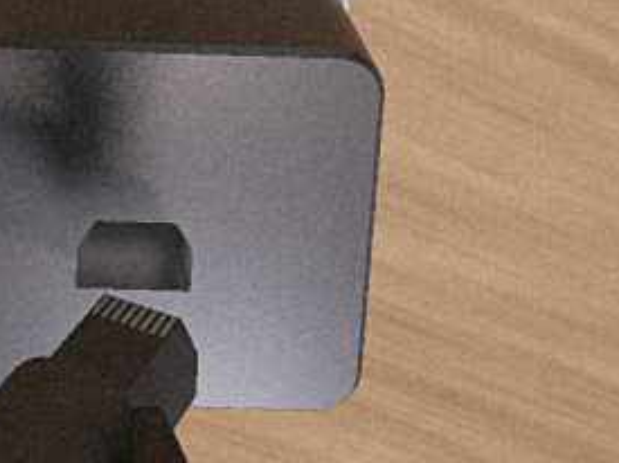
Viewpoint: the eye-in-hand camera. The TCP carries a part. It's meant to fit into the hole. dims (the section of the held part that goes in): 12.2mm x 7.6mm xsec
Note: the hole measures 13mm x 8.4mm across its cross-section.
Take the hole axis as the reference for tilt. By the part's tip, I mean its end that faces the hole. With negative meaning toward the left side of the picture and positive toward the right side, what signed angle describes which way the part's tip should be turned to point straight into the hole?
-29°

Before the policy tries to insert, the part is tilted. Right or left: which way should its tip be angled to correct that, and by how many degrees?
Left, 29 degrees

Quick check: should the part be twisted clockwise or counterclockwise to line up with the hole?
clockwise

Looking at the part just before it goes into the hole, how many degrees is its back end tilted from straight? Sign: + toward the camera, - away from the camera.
+7°

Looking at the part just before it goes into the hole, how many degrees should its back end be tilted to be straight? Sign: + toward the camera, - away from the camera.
-7°

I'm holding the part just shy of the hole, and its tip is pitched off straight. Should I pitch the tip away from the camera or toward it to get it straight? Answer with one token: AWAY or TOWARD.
TOWARD
